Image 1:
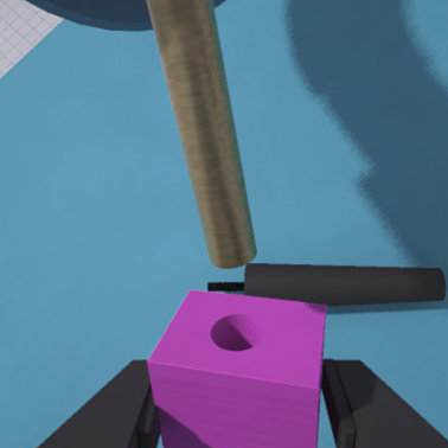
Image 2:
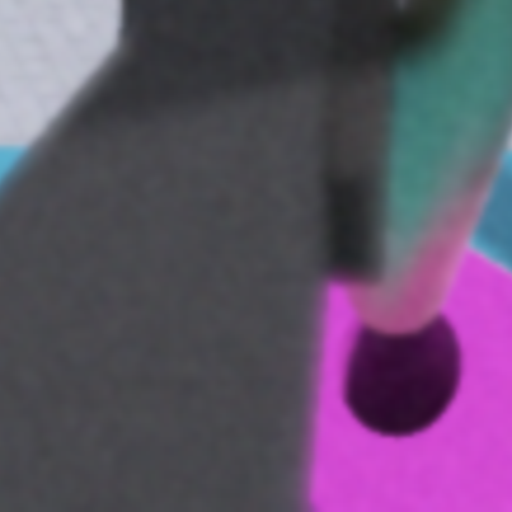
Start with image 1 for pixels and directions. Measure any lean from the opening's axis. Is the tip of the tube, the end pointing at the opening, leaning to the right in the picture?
Yes

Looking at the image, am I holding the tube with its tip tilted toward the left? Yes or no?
No

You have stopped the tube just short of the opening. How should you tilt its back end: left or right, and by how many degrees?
Right, 7°

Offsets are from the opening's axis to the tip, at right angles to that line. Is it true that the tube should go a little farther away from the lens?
Yes

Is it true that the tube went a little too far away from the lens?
No

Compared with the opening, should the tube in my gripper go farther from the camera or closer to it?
It should go farther from the camera.
